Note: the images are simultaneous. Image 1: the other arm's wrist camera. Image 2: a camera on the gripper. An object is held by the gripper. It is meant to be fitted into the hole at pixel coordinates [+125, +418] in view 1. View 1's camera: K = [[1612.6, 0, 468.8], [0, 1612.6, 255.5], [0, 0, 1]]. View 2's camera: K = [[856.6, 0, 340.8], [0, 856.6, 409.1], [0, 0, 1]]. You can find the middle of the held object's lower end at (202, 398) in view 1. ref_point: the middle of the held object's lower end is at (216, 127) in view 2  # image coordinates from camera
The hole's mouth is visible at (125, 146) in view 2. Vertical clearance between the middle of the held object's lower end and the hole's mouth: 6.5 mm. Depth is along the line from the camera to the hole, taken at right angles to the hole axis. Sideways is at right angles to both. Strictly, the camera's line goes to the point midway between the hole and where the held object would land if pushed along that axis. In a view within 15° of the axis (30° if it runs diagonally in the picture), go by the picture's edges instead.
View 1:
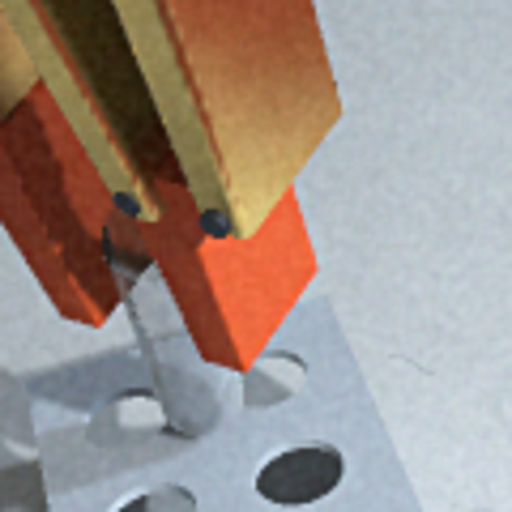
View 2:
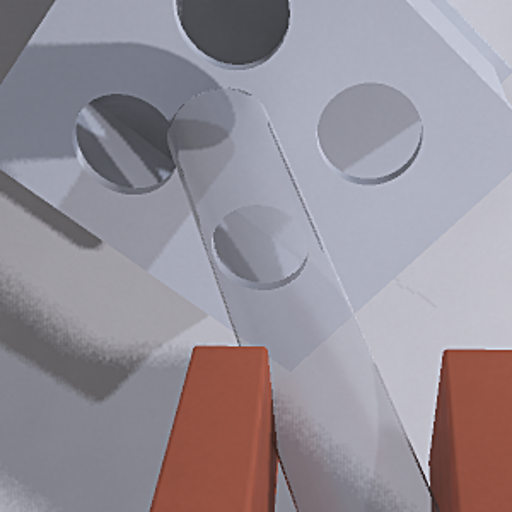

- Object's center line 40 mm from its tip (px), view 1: (180, 322)
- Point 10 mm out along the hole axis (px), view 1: (114, 382)
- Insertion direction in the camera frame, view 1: [0.09, 0.78, 0.62]
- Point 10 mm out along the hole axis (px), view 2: (113, 172)
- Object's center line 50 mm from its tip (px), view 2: (318, 385)
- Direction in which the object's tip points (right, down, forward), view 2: [-0.33, -0.83, 0.45]
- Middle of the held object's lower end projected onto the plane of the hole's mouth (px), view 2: (221, 111)
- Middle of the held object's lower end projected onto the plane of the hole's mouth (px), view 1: (208, 422)
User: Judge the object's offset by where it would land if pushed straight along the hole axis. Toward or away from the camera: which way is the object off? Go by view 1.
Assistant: Toward the camera
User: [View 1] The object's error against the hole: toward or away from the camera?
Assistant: Toward
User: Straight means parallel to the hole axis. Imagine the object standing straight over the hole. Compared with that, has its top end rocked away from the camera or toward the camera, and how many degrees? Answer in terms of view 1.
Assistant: Toward the camera, 28 degrees.
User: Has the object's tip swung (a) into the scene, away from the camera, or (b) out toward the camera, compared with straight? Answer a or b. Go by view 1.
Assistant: a
